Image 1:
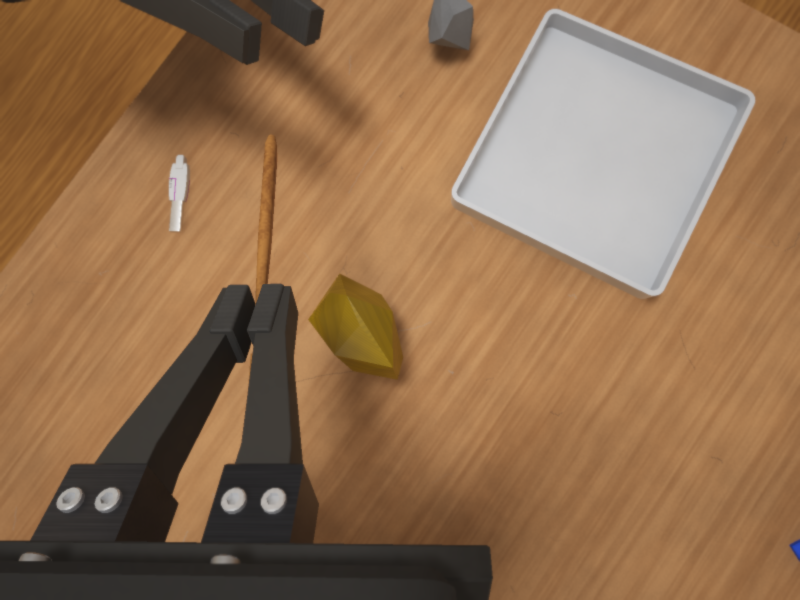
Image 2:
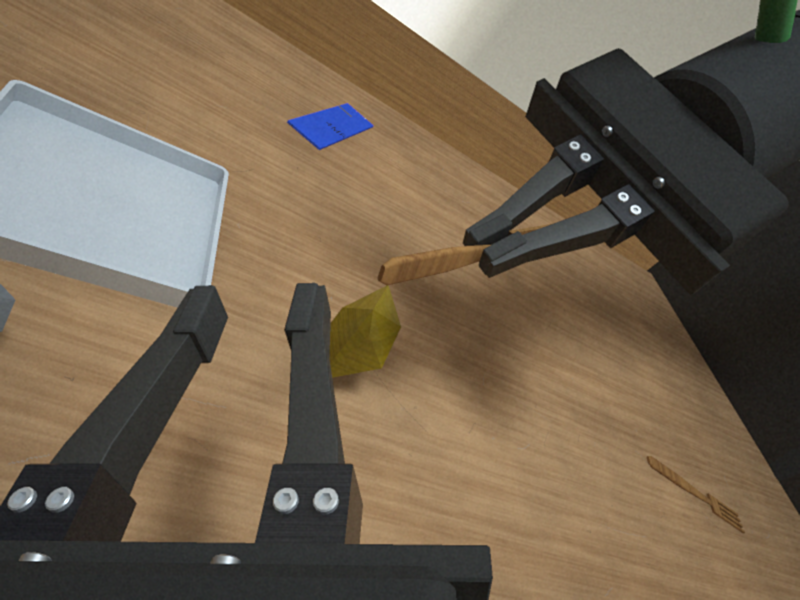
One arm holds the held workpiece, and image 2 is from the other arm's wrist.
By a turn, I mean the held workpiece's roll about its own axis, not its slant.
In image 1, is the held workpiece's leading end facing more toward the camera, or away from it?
Away

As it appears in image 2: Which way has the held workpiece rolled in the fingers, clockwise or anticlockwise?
Anticlockwise
